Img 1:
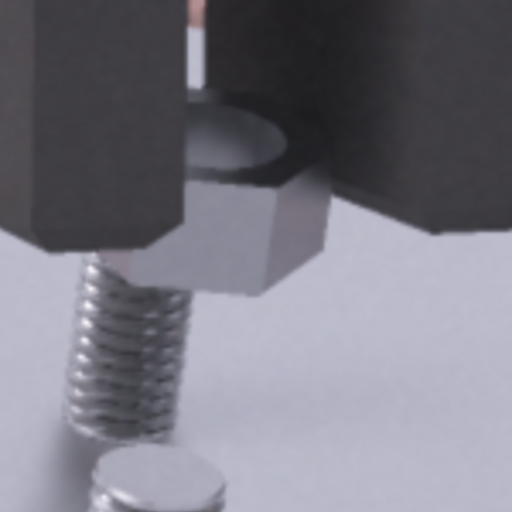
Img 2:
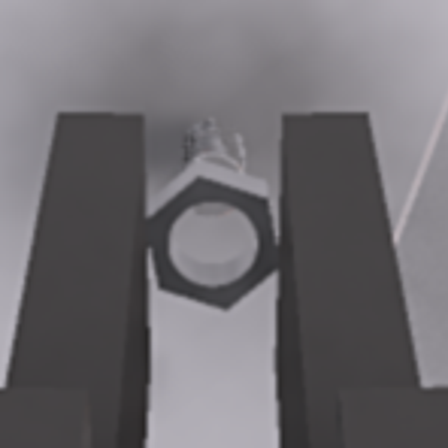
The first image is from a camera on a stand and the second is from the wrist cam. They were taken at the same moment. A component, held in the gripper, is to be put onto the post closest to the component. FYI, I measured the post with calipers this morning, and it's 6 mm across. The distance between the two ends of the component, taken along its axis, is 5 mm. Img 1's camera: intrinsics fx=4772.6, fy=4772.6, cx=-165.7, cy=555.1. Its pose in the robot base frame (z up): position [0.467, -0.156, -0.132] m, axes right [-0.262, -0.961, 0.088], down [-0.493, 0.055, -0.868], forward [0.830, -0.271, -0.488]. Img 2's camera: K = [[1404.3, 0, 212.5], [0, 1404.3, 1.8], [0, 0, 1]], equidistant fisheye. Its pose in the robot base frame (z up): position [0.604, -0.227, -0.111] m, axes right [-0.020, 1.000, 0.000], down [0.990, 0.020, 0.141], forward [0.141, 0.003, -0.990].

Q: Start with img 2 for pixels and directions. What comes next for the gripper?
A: It's lined up and straight, so slide it straight on.
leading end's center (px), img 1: (191, 244)
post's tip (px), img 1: (161, 473)
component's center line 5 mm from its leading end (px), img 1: (206, 136)
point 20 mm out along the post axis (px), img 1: (219, 50)
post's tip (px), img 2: (212, 186)
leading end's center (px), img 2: (212, 224)
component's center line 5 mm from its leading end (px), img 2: (212, 244)
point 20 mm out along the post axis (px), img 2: (212, 259)
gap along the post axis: 11.0 mm
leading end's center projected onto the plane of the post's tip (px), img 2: (212, 186)
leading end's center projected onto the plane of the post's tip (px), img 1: (160, 473)
